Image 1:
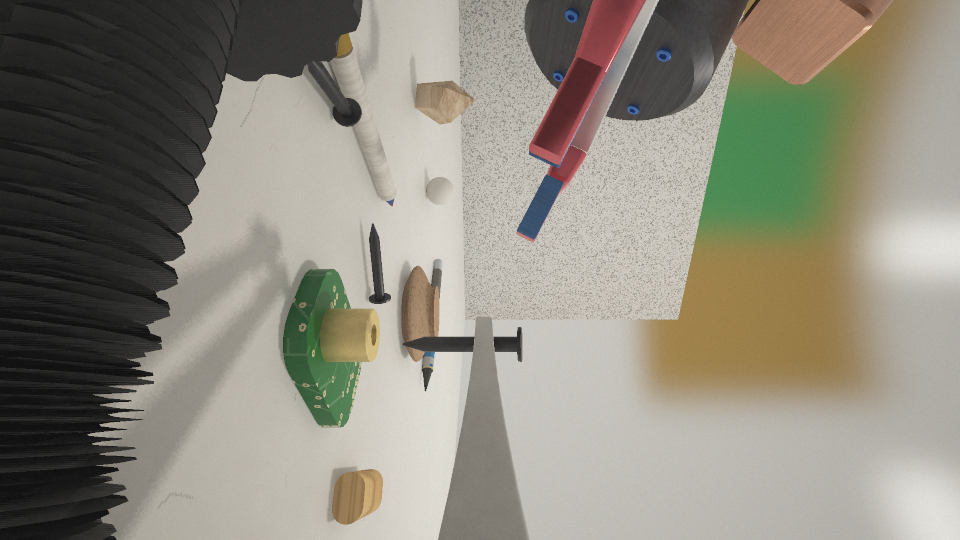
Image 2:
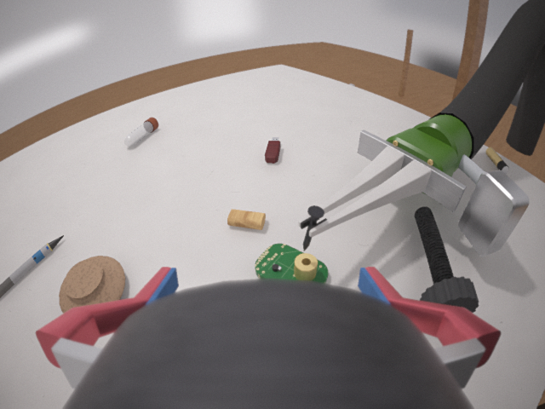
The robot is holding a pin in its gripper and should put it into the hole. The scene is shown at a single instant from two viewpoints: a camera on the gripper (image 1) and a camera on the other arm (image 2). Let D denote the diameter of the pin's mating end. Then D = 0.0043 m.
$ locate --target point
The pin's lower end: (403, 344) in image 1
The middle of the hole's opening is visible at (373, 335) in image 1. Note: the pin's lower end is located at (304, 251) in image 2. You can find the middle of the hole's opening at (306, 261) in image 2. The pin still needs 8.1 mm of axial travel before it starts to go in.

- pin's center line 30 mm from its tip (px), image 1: (506, 344)
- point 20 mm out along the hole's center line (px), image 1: (443, 335)
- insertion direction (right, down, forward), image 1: [-1.00, 0.00, 0.00]
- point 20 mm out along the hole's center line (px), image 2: (308, 241)
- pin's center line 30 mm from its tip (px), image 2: (314, 216)
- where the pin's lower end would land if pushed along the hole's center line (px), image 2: (303, 258)
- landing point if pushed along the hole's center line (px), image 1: (375, 344)
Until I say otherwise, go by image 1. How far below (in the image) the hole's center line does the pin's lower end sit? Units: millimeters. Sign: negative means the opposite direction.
2.6
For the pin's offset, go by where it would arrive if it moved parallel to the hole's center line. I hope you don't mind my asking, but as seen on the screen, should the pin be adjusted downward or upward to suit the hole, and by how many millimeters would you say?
Upward, 2.6 mm
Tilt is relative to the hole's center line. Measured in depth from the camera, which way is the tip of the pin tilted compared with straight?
Away from the camera
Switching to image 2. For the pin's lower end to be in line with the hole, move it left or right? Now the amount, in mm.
right, 2.1 mm
